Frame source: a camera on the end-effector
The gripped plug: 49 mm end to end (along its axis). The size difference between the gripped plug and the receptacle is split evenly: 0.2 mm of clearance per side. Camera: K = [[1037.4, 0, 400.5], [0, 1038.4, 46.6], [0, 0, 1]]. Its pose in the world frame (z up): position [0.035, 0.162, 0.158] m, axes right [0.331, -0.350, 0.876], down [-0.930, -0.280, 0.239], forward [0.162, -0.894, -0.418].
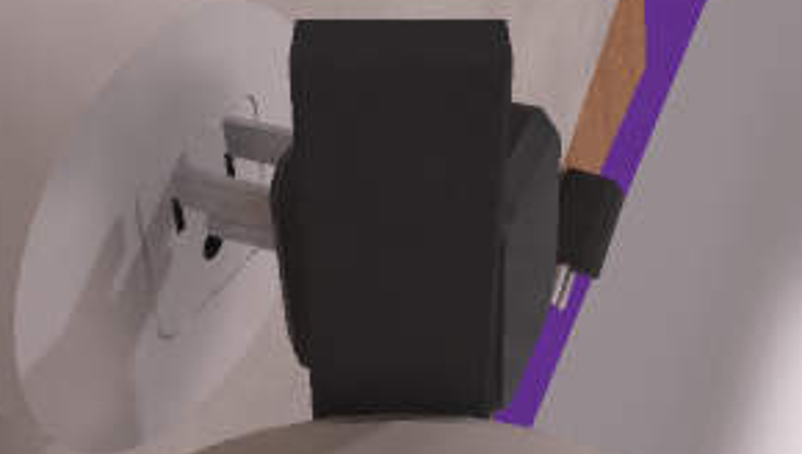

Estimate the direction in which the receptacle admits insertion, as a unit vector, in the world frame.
[0.00, 0.00, -1.00]
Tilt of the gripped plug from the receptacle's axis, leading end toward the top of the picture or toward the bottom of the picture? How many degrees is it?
Down, 5°
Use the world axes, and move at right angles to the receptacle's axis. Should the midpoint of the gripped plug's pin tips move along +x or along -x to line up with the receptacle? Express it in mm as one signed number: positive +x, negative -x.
-4
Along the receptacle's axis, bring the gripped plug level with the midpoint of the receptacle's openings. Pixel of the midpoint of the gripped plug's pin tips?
(182, 177)
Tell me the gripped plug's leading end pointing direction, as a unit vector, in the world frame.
[-0.09, 0.05, -0.99]
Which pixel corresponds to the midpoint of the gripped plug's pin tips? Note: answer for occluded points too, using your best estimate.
(206, 187)
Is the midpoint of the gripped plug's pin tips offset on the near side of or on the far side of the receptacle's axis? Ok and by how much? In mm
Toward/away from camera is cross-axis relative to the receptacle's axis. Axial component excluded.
Near side, 11 mm
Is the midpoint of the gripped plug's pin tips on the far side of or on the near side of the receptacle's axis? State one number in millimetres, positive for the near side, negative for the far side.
11
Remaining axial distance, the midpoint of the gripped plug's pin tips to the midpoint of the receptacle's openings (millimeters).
5 mm
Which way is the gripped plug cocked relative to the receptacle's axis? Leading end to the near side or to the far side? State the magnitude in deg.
Near side, 3°
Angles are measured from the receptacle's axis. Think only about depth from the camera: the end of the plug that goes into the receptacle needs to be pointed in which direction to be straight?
Away from the camera
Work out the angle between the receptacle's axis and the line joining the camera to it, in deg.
58°
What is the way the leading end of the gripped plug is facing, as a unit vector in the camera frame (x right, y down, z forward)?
[-0.92, -0.17, 0.36]
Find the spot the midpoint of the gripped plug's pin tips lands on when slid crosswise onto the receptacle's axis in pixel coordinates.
(232, 225)
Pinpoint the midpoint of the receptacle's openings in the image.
(209, 216)
